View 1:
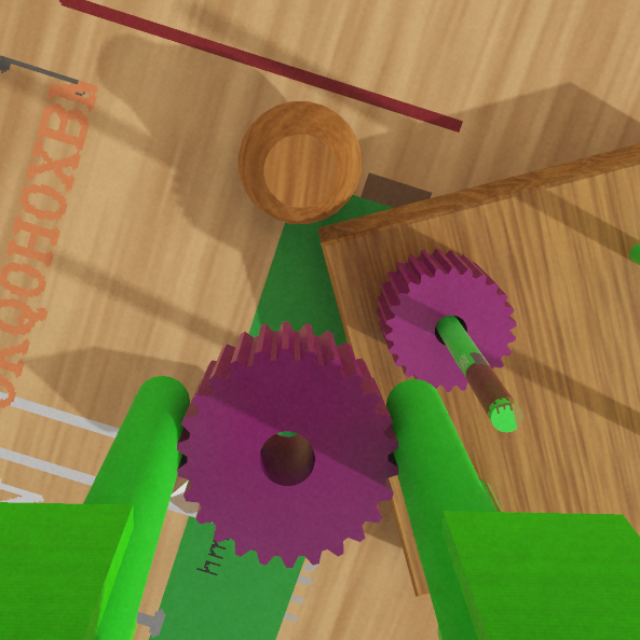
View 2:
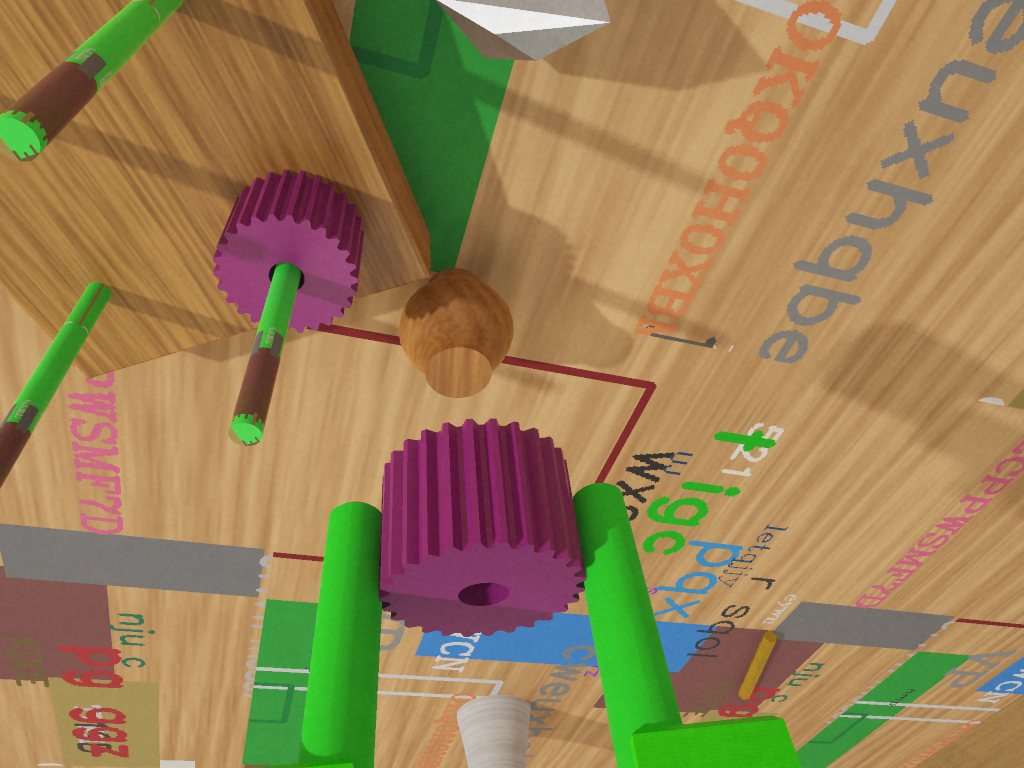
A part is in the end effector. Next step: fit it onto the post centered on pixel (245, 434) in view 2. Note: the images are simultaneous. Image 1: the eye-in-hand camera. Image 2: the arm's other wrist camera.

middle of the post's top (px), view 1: [507, 417]
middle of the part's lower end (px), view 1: [287, 413]
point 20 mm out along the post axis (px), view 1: [543, 473]
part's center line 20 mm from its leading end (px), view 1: [287, 455]
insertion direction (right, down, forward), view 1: [0.04, -0.18, 0.98]
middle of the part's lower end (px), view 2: [475, 475]
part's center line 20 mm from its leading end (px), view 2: [483, 586]
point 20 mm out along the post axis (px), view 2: [220, 529]
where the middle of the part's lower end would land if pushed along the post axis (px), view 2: [473, 435]
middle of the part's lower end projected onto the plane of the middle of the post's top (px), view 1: [287, 391]
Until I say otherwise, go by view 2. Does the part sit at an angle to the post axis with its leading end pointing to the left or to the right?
left
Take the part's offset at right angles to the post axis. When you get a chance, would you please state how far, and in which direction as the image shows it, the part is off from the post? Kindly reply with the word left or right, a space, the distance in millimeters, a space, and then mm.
right 38.6 mm
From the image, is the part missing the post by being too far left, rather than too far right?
No
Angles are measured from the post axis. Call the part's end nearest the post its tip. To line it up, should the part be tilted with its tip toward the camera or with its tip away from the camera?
Tilt it 7° with its tip away from the camera.
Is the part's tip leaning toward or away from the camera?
It's leaning toward the camera.
